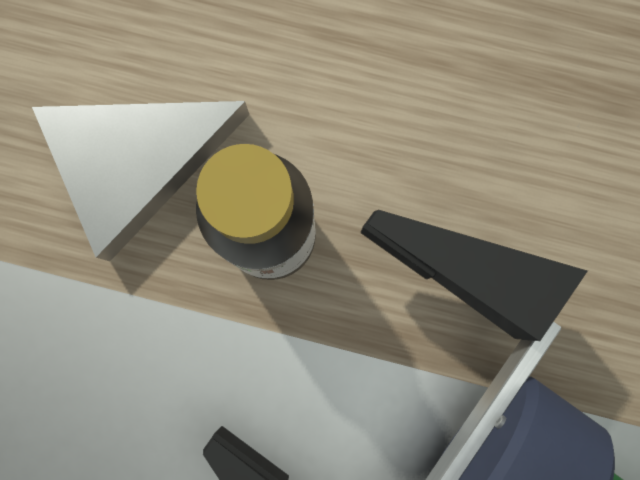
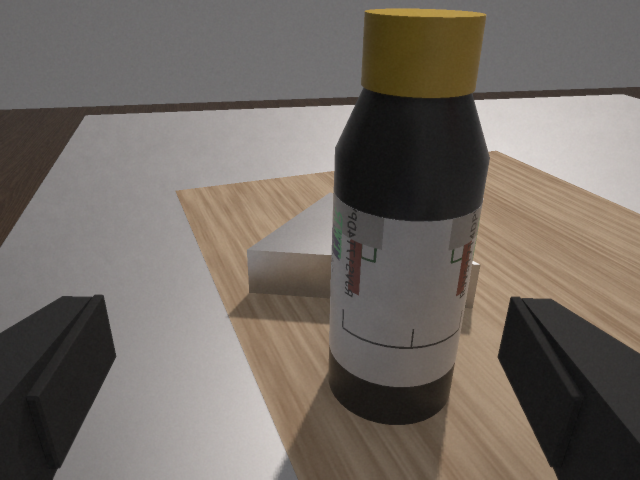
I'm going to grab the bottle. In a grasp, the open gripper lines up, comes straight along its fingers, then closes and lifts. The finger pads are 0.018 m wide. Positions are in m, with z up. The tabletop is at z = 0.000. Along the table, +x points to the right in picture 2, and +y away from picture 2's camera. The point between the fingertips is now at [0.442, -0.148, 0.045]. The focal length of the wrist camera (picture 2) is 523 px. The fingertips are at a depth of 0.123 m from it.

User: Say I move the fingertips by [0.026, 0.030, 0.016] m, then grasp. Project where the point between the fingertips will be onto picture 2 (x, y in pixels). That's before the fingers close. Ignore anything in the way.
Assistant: [407, 212]

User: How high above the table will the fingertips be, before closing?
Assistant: 0.062 m

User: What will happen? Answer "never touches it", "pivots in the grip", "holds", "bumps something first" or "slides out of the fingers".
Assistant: holds

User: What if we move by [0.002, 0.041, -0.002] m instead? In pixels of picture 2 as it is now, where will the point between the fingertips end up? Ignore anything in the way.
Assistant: [317, 251]

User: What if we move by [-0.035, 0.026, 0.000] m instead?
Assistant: [186, 268]

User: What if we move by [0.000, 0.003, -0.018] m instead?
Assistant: [308, 377]

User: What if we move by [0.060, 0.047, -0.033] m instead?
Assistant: [484, 324]

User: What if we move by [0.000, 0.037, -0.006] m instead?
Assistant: [310, 269]

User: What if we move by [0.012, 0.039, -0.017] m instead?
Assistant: [348, 296]

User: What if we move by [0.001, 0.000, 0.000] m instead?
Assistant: [312, 326]
